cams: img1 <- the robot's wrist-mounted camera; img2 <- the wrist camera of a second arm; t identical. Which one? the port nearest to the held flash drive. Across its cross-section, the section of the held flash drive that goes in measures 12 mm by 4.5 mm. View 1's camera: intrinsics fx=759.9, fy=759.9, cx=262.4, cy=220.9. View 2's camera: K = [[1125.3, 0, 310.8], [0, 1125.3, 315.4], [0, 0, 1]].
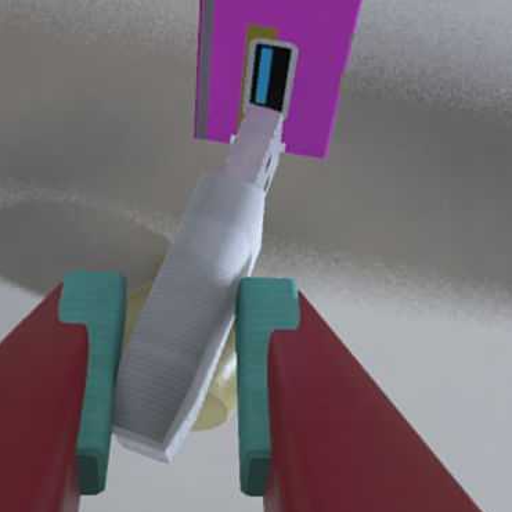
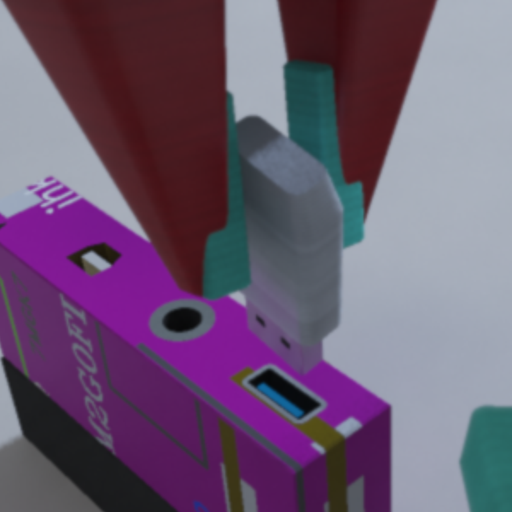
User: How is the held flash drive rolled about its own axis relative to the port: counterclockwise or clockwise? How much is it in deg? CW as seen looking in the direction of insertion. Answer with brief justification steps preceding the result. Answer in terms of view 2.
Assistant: Across its tip, its midline runs from (274, 352) to (296, 334)
Matched to the port, that would run from (274, 352) to (296, 335)
So it's rolled about 1° counterclockwise
So: Counterclockwise, 1 degree
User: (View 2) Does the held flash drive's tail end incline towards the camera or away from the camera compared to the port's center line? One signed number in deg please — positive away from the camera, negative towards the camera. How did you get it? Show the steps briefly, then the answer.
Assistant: If it were straight, the held flash drive would be seen about 50° from end-on
It's seen about 32° from end-on
Its tail end leans 50 - 32 = 18° towards the camera, so its tip points away from the camera
So: -18
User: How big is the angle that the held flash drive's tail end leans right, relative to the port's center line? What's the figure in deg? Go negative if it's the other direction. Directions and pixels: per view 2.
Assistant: 0
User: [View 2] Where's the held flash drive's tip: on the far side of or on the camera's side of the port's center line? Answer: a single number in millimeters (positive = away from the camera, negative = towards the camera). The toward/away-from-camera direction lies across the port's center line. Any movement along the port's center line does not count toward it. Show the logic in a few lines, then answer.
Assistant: View 2: tip at (285, 343), port at (284, 393)
View 1: tip at (264, 133), port at (269, 81)
Let g be the gap along the axis, d the offset away from view 2's camera, and s the offset to the right in view 2
s ≈ 0.8 mm
In view 2 it looks 7.4 mm out along the axis: 0.73 g + 0.68 d = 7.4
In view 1 it looks 6.7 mm out along the axis: 0.63 g - 0.62 d + 0.46 s = 6.7
Solving: g = 10.1 mm, d = 0.0 mm
So: 0.0
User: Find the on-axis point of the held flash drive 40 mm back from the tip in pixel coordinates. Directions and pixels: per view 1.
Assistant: (147, 426)
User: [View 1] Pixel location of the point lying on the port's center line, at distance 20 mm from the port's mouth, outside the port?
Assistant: (249, 185)
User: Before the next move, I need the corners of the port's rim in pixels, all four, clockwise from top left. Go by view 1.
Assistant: (255, 42), (292, 48), (281, 117), (247, 112)
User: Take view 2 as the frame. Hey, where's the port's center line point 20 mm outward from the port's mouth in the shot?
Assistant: (275, 291)
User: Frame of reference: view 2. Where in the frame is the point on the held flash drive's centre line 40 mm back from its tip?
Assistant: (274, 165)
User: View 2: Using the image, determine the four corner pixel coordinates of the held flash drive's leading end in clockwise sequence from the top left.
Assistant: (247, 328), (269, 311), (324, 359), (302, 377)
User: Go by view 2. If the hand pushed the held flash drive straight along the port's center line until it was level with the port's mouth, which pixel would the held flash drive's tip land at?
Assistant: (289, 392)
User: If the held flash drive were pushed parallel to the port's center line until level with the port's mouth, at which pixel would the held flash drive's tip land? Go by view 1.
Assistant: (273, 85)
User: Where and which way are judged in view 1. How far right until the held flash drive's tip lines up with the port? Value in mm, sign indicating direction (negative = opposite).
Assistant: -0.7
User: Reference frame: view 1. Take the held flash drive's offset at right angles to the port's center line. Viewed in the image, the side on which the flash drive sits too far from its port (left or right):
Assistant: Right
